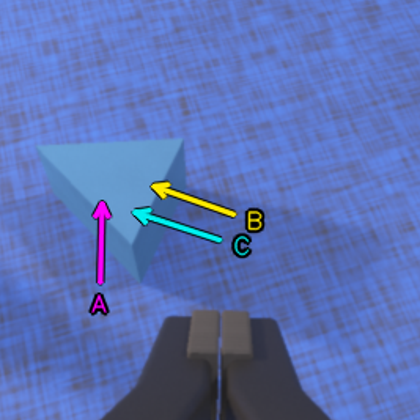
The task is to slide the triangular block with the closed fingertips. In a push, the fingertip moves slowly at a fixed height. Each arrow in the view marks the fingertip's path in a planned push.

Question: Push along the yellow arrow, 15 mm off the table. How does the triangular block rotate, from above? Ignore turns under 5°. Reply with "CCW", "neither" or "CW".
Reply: CCW
